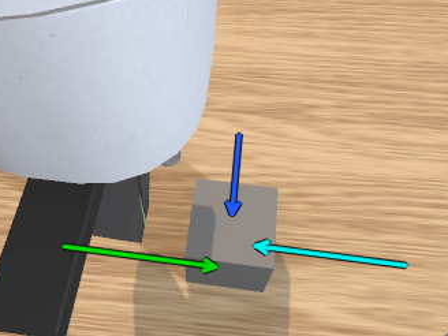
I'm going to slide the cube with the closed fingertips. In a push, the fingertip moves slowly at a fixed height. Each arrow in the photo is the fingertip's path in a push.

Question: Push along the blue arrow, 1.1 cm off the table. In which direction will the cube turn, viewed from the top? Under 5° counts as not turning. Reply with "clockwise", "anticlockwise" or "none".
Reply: none
